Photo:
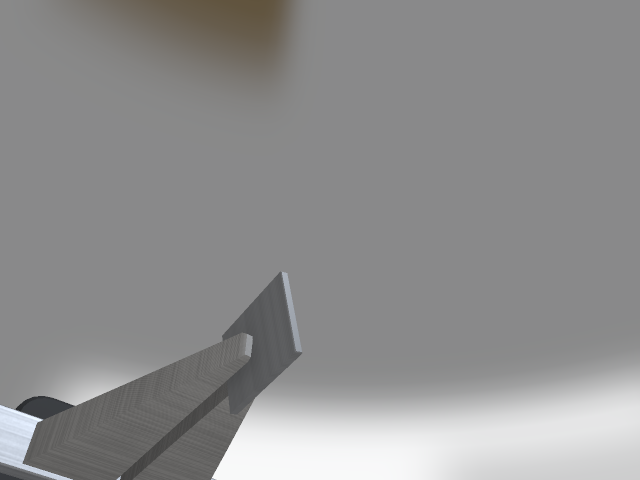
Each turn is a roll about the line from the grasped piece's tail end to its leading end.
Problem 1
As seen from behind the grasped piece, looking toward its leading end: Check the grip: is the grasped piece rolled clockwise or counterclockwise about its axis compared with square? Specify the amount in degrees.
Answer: clockwise, 13°
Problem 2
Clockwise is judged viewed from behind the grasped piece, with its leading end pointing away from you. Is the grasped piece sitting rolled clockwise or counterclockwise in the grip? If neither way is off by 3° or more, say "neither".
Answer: clockwise
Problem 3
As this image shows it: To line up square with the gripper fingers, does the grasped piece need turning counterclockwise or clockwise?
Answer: clockwise
